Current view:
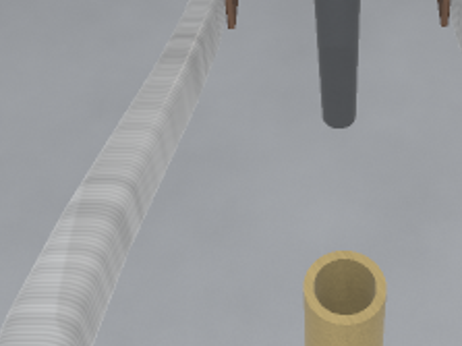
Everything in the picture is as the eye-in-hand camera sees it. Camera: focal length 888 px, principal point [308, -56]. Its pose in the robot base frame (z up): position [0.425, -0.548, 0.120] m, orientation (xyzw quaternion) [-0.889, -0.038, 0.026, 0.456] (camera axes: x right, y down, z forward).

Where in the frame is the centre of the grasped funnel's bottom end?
[339, 115]

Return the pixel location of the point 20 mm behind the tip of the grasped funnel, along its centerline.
[338, 47]

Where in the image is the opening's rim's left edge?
[313, 285]

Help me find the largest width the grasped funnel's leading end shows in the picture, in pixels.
34

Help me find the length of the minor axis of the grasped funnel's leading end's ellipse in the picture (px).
26

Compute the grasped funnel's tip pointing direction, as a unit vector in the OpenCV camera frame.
[0.03, 0.78, 0.62]

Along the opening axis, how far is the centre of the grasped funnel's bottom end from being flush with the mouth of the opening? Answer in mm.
20 mm

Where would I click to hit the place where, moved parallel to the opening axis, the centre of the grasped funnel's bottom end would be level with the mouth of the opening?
[338, 180]

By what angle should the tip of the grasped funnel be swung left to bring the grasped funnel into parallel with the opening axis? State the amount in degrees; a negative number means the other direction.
+1.0

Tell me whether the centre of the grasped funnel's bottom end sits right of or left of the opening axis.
Left

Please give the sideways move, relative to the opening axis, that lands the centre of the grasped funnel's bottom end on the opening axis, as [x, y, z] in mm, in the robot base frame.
[3.0, -25.9, 0.0]

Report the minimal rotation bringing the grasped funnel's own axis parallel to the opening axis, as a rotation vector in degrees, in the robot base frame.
[-3, 1, 0]

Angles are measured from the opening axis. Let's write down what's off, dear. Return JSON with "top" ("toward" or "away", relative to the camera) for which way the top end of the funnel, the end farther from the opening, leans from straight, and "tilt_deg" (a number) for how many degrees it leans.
{"top": "toward", "tilt_deg": 2.9}

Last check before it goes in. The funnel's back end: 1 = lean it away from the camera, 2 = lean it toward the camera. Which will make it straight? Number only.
1

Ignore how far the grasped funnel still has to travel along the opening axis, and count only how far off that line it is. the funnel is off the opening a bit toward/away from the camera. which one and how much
away, 26 mm

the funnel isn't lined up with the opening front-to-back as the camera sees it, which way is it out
back, away from the camera

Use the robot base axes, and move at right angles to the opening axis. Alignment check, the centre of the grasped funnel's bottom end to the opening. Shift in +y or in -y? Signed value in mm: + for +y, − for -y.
-26

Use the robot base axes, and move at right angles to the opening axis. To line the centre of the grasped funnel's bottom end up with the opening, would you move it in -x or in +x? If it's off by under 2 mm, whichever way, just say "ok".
+x
